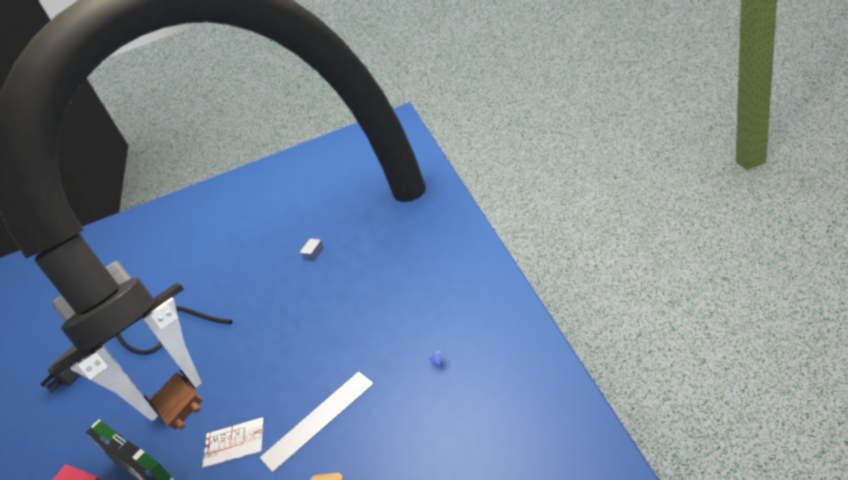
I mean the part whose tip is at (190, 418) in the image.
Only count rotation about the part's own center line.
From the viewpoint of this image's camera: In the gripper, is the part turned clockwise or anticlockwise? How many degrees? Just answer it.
Anticlockwise, 15 deg

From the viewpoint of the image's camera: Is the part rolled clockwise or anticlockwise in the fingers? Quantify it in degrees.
Anticlockwise, 15 deg

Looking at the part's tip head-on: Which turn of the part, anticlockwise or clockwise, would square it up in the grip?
Clockwise

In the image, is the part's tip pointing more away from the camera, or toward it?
Toward

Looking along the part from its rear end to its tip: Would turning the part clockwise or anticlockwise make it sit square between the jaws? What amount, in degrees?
Anticlockwise, 15 deg
